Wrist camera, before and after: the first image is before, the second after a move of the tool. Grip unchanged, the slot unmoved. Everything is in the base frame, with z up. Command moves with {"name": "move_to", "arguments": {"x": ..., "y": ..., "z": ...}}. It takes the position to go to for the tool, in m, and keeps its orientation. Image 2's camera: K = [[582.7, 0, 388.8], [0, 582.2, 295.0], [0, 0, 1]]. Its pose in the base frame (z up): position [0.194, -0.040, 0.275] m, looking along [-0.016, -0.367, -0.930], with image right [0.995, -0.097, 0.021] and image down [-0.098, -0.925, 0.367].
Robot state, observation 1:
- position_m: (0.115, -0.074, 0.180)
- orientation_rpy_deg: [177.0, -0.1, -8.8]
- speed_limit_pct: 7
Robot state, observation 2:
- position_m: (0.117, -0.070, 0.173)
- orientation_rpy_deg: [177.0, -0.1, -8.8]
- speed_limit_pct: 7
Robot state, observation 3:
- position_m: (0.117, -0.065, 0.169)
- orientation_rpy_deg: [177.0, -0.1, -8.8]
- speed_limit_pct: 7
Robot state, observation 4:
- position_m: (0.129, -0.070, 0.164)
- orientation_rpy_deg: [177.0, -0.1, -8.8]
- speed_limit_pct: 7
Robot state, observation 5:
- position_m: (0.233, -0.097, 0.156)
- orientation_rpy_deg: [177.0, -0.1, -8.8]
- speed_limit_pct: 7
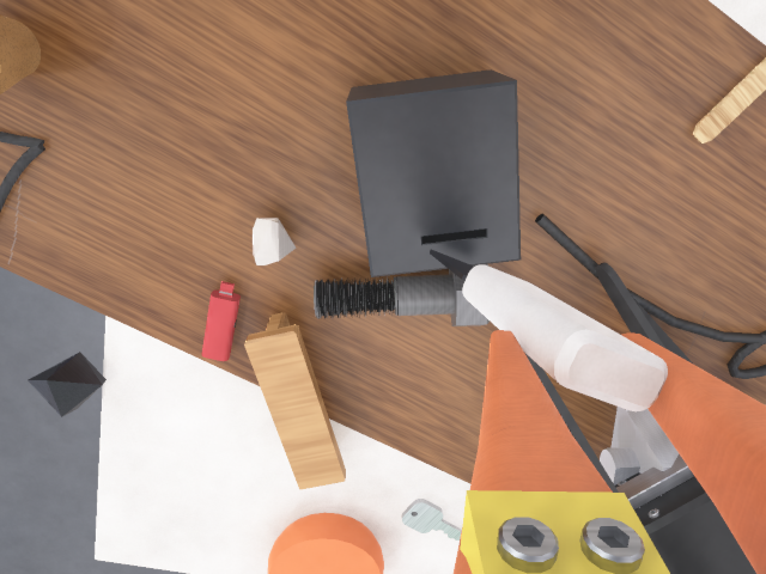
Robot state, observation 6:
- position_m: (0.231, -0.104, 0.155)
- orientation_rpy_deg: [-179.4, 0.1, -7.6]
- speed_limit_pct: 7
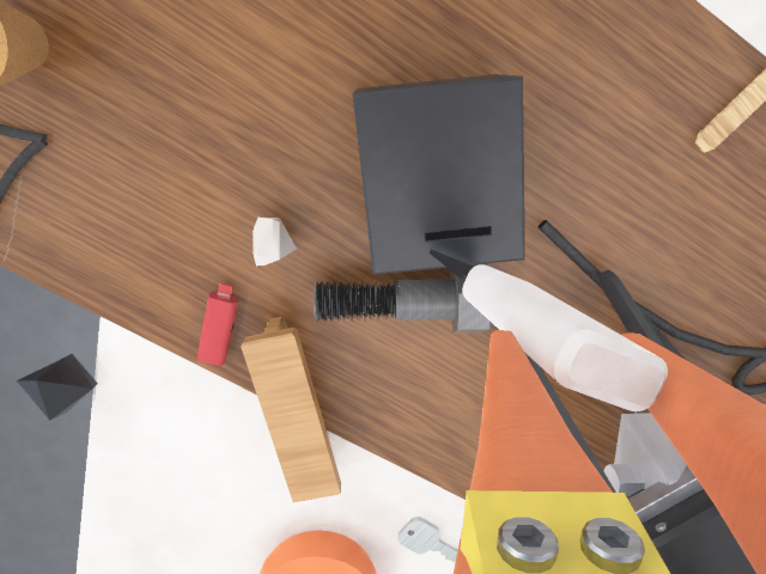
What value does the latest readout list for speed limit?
7%
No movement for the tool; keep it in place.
{"name": "move_to", "arguments": {"x": 0.231, "y": -0.104, "z": 0.155}}
